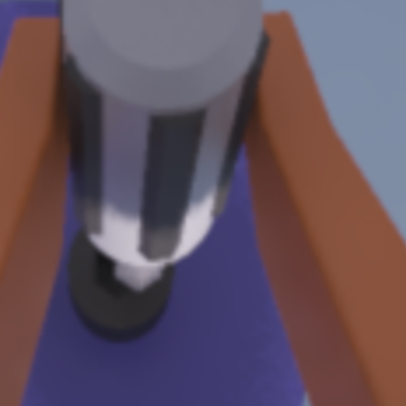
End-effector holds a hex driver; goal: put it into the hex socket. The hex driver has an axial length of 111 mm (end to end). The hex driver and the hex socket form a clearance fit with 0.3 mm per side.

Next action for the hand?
Shift the hex driver 3 mm to the left and 2 mm toward the top of the picture. Then slide it straight in.

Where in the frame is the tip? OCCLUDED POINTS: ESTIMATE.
(138, 262)

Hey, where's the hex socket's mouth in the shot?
(121, 264)

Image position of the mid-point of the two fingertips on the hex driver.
(154, 76)

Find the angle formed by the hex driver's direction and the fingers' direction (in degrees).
65°

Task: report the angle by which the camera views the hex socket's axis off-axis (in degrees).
14°

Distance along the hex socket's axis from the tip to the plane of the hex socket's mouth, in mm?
Unclear when looking along the axis: about 0 to 17 mm. A side view would settle it.

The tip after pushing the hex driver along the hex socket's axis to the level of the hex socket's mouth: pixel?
(136, 276)

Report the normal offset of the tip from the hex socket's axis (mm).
4 mm

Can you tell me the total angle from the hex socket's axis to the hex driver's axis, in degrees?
0°
